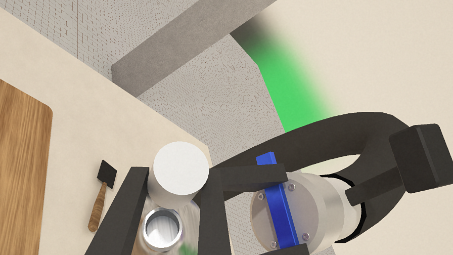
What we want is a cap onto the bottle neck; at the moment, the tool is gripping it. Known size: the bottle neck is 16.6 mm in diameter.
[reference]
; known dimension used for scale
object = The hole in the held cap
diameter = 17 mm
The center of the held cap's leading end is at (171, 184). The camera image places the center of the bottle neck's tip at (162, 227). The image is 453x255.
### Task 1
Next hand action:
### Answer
Tilt the cap's back end 7° to the left and 3° toward the bottom of the picture, pivoting on its leading end. Move the cap 2.7 mm to the left and 16.2 mm toward the bottom of the picture. Then guide it straight on.
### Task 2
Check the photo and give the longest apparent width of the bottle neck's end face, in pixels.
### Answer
43 px
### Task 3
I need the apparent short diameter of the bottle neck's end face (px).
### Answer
41 px
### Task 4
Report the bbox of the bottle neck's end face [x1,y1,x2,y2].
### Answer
[141, 206, 183, 248]
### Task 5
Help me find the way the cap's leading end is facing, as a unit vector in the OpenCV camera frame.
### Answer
[-0.28, 0.41, 0.86]
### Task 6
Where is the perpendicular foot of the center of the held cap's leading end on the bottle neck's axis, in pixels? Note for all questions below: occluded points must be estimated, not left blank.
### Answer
(162, 225)
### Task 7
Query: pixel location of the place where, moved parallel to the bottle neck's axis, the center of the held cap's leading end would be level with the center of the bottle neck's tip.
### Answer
(171, 187)
